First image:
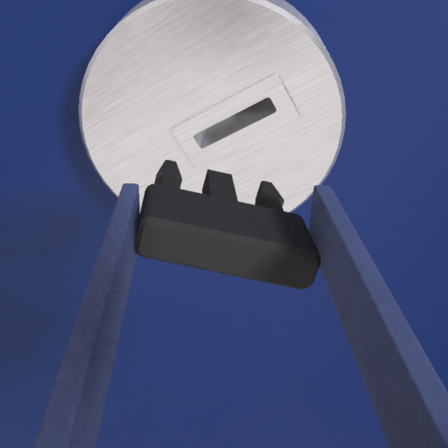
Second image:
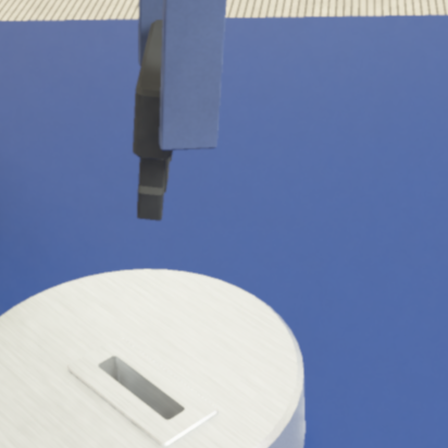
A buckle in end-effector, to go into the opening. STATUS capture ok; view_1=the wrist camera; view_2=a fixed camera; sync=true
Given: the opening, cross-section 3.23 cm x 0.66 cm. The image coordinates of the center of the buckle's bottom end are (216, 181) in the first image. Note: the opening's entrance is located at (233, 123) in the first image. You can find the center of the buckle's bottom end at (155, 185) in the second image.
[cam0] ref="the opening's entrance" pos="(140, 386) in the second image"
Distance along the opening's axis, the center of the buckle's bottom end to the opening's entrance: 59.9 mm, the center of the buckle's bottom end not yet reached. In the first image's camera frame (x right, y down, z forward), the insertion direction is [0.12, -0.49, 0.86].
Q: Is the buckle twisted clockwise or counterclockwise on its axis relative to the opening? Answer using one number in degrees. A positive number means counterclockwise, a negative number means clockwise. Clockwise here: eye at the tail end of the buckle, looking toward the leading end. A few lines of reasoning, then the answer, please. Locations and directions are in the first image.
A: Across its leading end, its midline runs from (162, 169) to (269, 193)
Matched to the opening, that would run from (169, 207) to (265, 154)
So it's rolled about 44° clockwise
Final answer: -44
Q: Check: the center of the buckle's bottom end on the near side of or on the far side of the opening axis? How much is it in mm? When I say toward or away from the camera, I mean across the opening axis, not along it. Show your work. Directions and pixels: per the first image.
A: The first image: leading end at (216, 181), opening at (233, 123)
The second image: leading end at (155, 185), opening at (140, 386)
Let g be the gap along the axis, d the offset away from the first image's camera, and s the offset to the right in the first image
s ≈ -4.4 mm
In the first image it looks 14.8 mm out along the axis: 0.41 g + 0.91 d + 0.03 s = 14.8
In the second image it looks 48.2 mm out along the axis: 0.76 g - 0.01 d - 0.66 s = 48.2
Solving: g = 59.5 mm, d = -10.4 mm
Final answer: near side, 10.4 mm
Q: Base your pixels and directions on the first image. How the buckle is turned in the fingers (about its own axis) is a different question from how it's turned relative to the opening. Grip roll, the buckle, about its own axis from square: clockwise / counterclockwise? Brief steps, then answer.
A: Across its leading end, its midline runs from (162, 169) to (269, 193)
Square in the fingers, that would run from (161, 181) to (272, 181)
So it's rolled about 13° clockwise
Final answer: clockwise
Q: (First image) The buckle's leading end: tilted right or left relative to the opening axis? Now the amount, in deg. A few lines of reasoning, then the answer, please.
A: Leading end at (216, 181)
30 mm back along its center line: (225, 240)
If it were straight, that would be at (210, 256)
The difference has a component of 14.5 px right
At about 4.95 px/mm, that's 14.5 / 4.95 = 2.9 mm
Its tail end leans asin(2.9 / 30) = 6° that way, so its leading end points left
Final answer: left, 6 deg
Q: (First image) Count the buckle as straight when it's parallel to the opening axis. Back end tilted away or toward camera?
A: toward
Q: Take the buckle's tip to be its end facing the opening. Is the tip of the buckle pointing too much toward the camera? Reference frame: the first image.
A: No
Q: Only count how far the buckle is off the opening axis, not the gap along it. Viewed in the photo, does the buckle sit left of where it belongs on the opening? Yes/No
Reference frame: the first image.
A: Yes
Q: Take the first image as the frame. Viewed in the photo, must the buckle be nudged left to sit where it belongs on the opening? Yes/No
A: No
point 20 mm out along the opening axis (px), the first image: (233, 148)
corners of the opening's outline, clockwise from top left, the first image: (192, 135), (269, 96), (277, 111), (201, 149)
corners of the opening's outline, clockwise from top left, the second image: (96, 365), (114, 354), (186, 409), (167, 421)
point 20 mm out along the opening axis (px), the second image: (132, 329)
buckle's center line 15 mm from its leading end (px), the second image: (158, 133)
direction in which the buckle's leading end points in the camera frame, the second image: [-0.10, 0.78, 0.62]
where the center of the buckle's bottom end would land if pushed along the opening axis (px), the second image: (176, 370)
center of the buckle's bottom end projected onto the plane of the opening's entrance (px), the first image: (223, 96)
